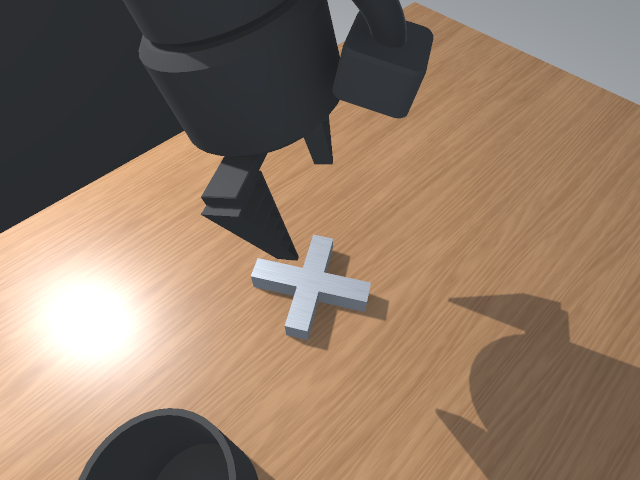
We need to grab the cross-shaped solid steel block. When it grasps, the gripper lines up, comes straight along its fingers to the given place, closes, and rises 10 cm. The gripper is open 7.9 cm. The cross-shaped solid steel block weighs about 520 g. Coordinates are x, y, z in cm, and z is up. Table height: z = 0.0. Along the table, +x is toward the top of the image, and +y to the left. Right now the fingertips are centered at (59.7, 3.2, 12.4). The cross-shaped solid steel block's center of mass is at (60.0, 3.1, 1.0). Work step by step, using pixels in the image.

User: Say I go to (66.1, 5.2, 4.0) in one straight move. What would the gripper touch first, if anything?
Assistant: Path of the gripper's tip: (307, 206) to (287, 209)
Height above the table: 12.4 cm to 4.0 cm
Nothing is in the way.
Answer: Nothing
